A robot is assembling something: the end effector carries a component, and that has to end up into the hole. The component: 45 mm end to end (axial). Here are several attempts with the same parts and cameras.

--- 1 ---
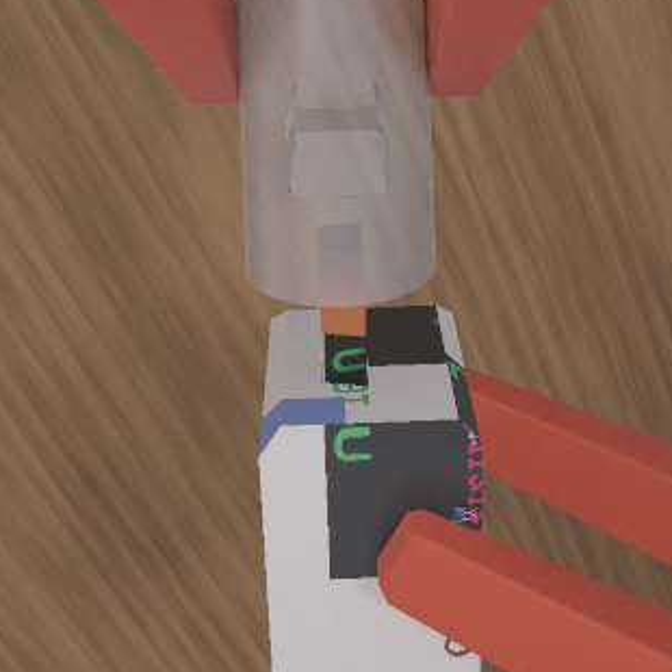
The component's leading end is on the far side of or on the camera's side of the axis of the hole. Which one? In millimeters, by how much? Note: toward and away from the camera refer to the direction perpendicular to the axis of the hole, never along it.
0.0 mm
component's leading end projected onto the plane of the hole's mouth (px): x=344, y=365
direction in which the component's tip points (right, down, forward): [0.02, 0.94, 0.35]
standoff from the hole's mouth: 5.4 mm

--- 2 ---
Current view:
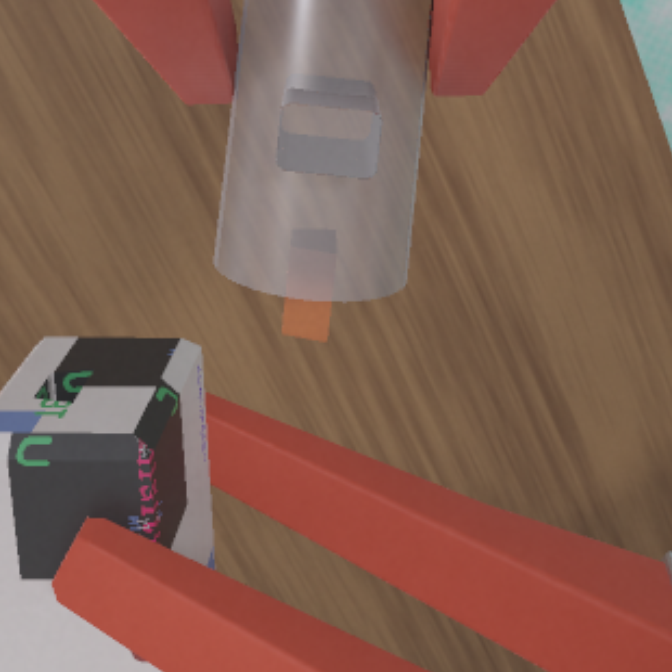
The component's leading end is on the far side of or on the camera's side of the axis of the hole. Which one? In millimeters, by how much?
18.2 mm to the camera's side
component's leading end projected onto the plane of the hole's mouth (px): x=308, y=436
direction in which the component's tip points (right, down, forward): [-0.11, 0.96, 0.24]
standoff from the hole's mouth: 12.3 mm

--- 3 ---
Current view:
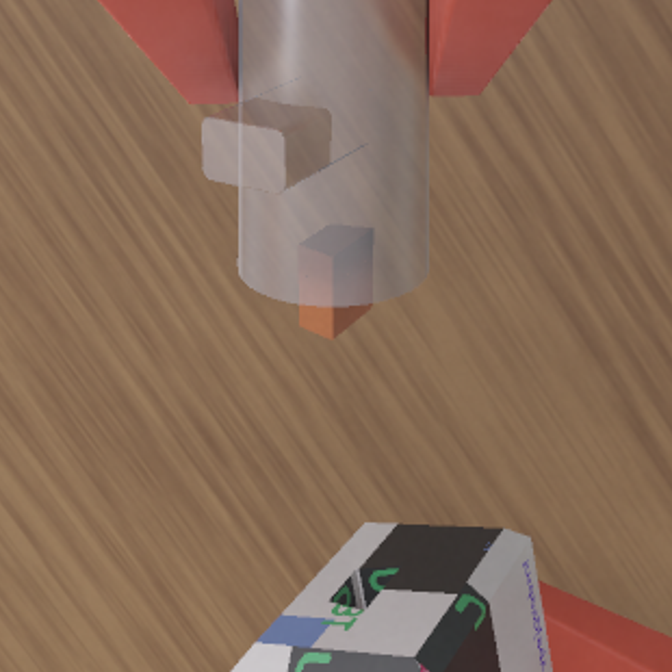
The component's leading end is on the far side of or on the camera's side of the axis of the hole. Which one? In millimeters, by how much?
3.9 mm to the far side
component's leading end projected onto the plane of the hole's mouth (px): x=379, y=564
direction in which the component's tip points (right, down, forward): [-0.01, 0.94, 0.34]
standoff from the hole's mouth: 27.2 mm

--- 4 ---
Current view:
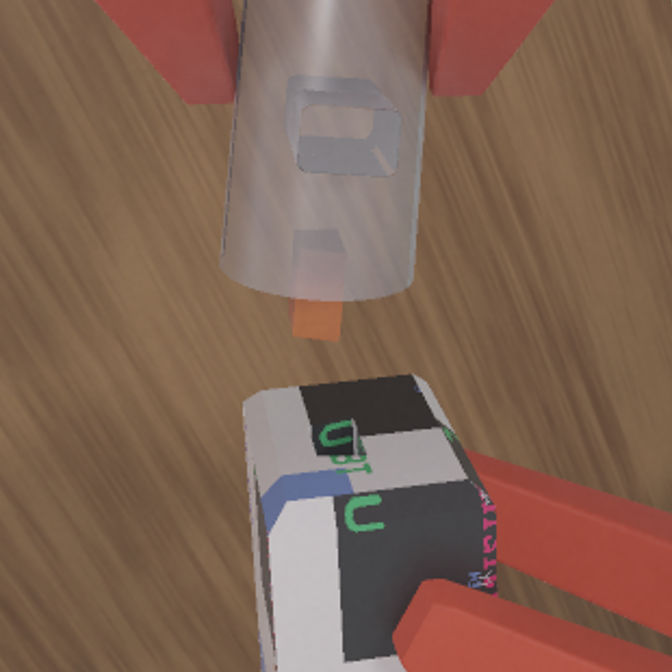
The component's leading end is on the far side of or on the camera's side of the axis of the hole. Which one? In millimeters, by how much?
2.3 mm to the far side
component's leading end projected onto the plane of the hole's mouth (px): x=317, y=429
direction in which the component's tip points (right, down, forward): [-0.09, 0.97, 0.24]
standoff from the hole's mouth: 11.2 mm

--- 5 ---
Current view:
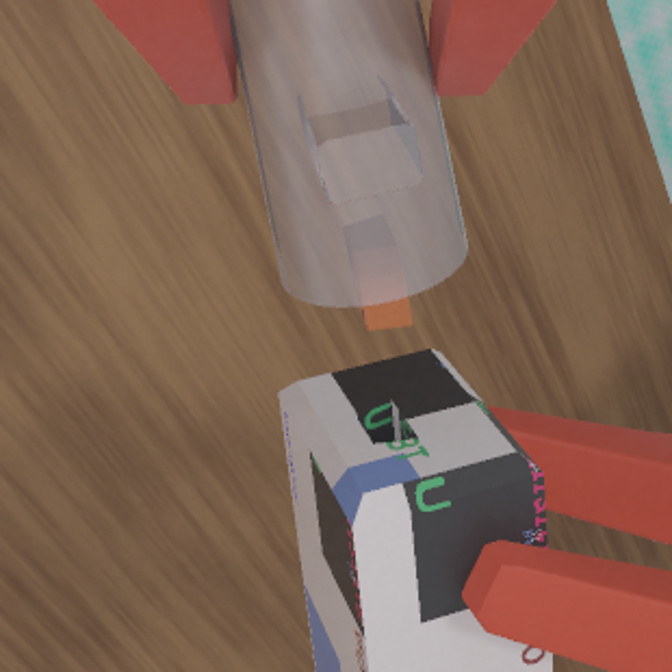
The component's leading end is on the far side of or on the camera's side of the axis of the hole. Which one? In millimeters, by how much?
4.3 mm to the camera's side
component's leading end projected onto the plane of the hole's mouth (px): x=396, y=444
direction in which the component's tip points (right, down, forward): [0.18, 0.91, 0.38]
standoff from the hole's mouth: 15.7 mm

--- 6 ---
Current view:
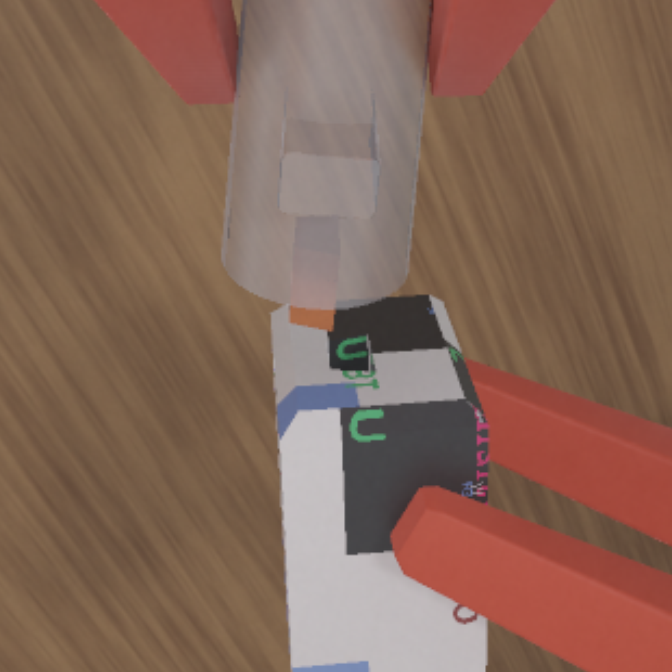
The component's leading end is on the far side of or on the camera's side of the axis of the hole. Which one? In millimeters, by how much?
3.7 mm to the camera's side
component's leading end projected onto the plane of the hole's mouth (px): x=313, y=371
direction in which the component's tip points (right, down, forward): [-0.10, 0.89, 0.45]
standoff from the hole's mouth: 7.4 mm

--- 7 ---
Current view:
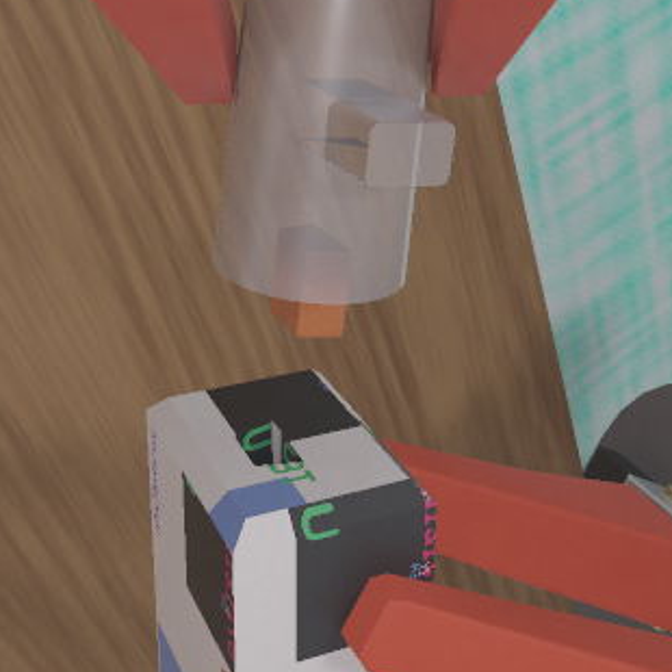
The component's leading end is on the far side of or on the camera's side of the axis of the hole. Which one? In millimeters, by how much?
1.8 mm to the far side
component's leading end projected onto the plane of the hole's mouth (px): x=303, y=435
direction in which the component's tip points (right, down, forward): [-0.12, 0.95, 0.28]
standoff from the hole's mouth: 12.9 mm

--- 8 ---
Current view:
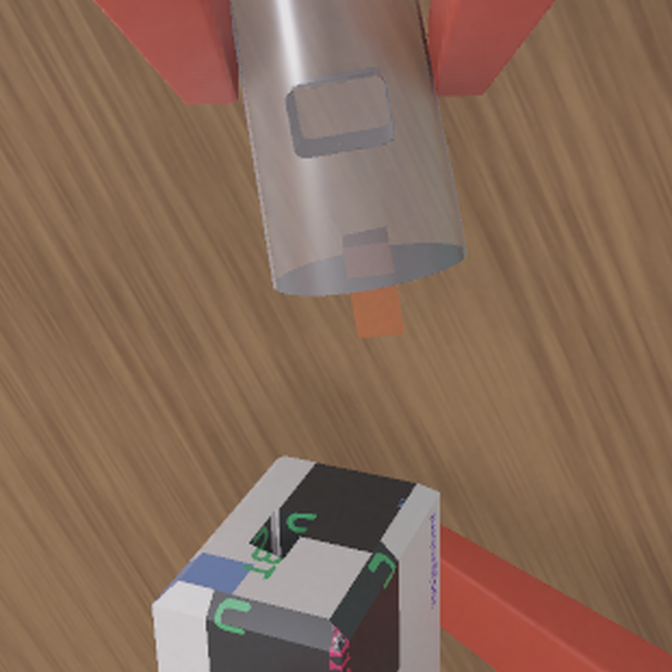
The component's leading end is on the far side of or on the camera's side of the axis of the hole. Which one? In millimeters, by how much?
5.4 mm to the camera's side
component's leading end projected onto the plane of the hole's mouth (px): x=385, y=556
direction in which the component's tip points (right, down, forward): [0.17, 0.97, 0.15]
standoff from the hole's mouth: 26.8 mm
